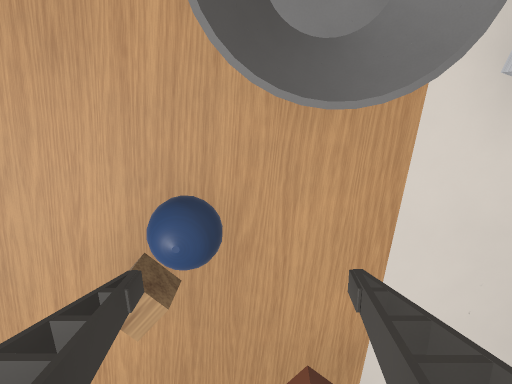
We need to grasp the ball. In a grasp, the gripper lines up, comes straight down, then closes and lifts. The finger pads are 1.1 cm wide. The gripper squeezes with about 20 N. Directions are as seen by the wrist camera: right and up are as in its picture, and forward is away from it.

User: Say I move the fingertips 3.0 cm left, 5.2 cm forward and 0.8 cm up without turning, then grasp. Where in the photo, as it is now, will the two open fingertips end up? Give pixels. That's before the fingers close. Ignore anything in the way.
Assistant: [121, 243] and [270, 242]

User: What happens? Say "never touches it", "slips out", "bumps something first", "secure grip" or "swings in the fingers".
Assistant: secure grip

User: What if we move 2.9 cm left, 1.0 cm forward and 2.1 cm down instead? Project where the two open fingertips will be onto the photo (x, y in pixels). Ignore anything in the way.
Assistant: [88, 319] and [278, 319]
